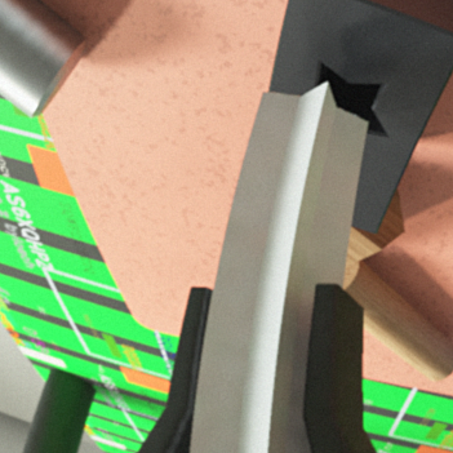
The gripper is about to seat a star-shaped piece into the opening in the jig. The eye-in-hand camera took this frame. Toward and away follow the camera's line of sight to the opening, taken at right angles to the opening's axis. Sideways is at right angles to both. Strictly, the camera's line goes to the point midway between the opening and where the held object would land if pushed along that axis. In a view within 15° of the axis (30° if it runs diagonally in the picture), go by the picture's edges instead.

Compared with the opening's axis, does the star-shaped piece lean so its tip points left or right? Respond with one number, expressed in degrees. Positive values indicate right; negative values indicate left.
-9
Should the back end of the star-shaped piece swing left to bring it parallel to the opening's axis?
Yes
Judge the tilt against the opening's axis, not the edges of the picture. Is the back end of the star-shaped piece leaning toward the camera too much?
No
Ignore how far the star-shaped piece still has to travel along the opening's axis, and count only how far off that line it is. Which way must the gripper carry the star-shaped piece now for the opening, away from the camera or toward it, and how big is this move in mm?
Away from the camera, 3.7 mm.
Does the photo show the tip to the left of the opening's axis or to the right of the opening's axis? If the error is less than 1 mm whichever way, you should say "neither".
Left
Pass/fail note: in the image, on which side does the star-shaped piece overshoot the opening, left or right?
Left
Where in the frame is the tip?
(312, 113)
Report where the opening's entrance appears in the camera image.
(341, 106)
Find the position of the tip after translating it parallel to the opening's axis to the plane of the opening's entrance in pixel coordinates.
(325, 87)
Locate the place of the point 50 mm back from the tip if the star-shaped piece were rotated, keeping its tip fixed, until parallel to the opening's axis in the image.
(232, 305)
